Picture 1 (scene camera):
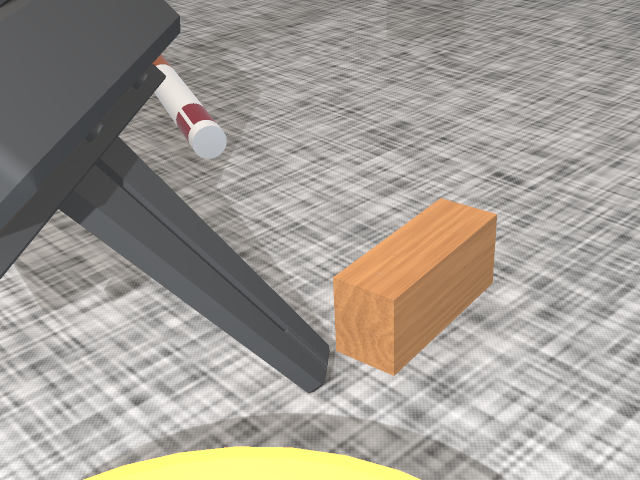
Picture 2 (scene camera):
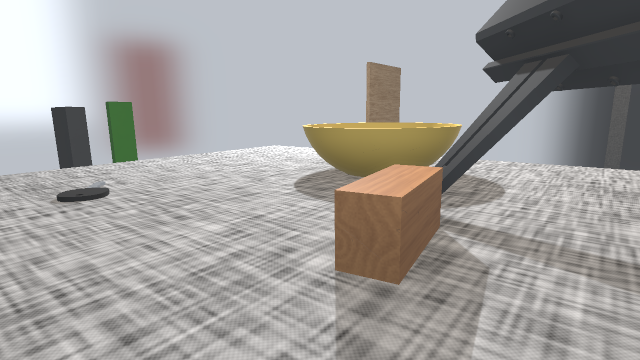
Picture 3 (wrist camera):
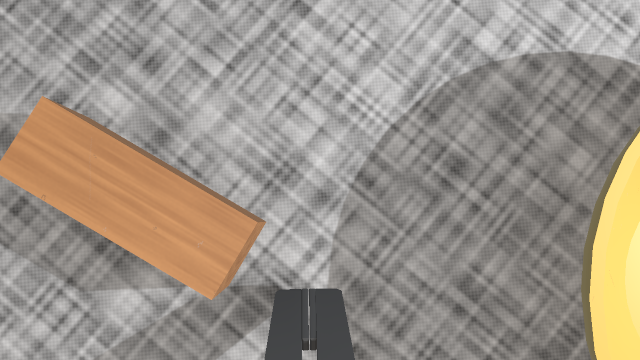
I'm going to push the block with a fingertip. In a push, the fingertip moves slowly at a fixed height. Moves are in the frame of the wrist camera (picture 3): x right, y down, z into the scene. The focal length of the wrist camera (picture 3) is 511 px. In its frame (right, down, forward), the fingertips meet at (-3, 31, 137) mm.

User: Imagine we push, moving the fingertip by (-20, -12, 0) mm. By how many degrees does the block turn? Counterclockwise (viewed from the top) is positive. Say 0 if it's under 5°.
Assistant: 0

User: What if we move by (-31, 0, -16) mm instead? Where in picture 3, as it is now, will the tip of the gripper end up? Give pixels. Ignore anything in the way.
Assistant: (176, 308)

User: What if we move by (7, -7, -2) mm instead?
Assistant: (333, 267)
